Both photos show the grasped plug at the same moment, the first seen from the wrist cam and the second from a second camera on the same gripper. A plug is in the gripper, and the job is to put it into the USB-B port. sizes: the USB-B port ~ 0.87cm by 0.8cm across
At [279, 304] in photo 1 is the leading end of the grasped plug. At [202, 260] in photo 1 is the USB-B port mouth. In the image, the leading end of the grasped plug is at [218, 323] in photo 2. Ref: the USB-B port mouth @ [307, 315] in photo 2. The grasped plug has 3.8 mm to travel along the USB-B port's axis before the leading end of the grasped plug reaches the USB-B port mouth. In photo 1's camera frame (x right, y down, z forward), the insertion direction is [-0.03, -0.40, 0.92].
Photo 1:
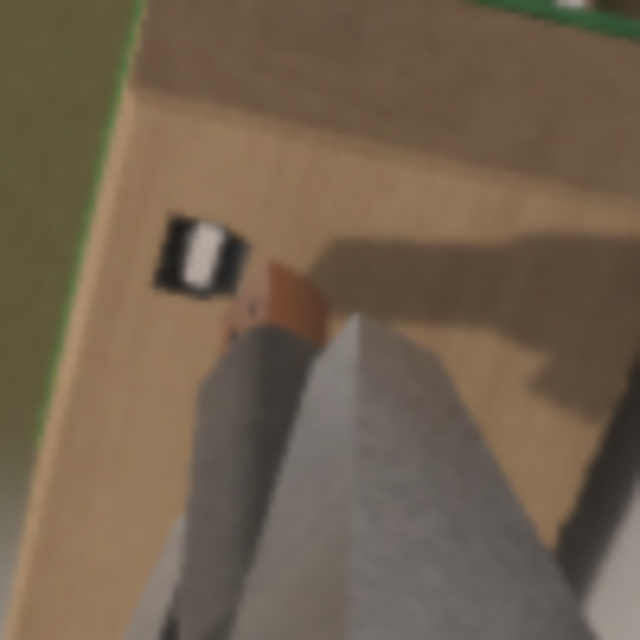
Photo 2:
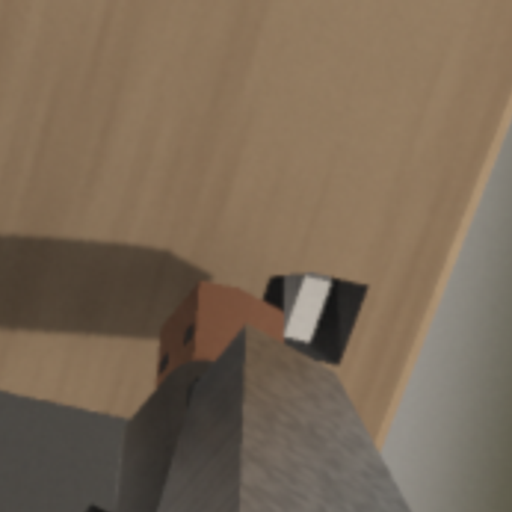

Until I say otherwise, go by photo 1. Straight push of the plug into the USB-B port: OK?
Not yet. Turn the plug 19° counterclockwise, as seen from its tail end. Move the plug 7.3 mm left and 1.6 mm to the near side. Then slide it straight in.
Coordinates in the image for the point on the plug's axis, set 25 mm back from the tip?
[272, 483]
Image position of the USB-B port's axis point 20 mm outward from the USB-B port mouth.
[188, 393]
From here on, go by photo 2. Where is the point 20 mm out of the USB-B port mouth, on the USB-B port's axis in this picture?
[308, 490]
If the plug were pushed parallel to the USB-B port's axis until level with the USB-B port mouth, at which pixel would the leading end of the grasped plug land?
[220, 292]
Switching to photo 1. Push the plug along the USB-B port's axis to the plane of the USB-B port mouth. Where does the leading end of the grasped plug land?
[280, 280]
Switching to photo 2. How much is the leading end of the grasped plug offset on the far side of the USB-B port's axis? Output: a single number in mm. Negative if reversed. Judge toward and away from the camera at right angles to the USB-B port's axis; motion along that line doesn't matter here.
-2.1
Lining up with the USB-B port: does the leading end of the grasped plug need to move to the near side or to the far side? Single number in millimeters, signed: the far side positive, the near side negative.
2.1
